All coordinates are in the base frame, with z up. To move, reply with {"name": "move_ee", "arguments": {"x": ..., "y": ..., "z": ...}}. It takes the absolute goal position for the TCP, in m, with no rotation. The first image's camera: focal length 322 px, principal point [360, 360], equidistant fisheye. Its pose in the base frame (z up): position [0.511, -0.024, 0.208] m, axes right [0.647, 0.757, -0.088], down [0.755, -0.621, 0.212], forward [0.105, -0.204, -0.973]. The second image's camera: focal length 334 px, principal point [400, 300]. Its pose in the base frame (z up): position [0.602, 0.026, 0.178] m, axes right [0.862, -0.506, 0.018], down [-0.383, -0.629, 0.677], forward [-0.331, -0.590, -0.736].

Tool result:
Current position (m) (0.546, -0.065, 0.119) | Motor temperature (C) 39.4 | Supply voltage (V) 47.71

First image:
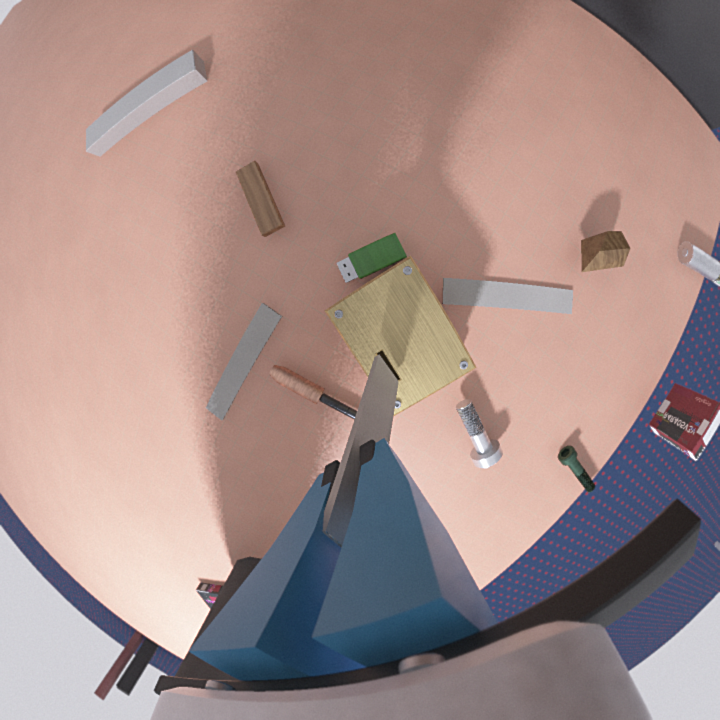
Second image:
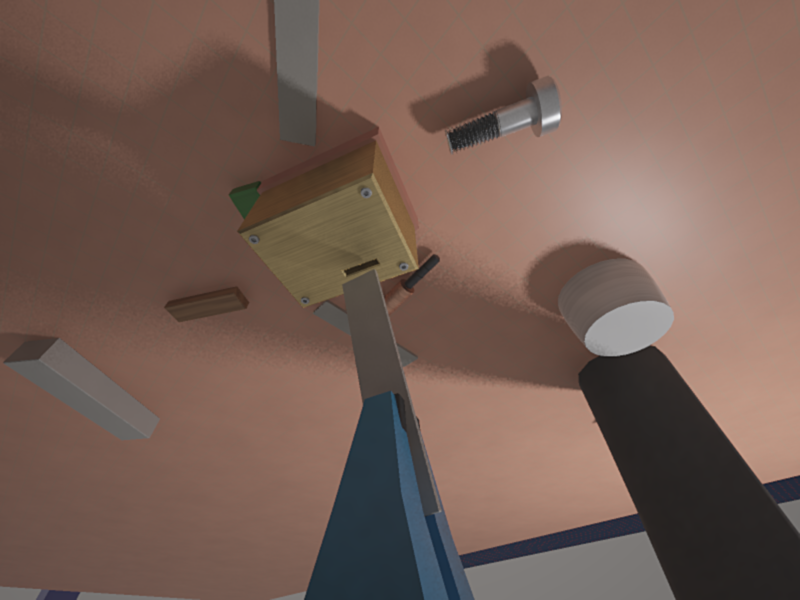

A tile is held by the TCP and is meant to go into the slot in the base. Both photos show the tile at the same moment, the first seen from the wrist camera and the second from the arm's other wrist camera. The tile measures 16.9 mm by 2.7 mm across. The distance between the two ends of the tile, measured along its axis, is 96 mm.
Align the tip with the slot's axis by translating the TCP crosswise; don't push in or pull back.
{"name": "move_ee", "arguments": {"x": 0.547, "y": -0.064, "z": 0.119}}
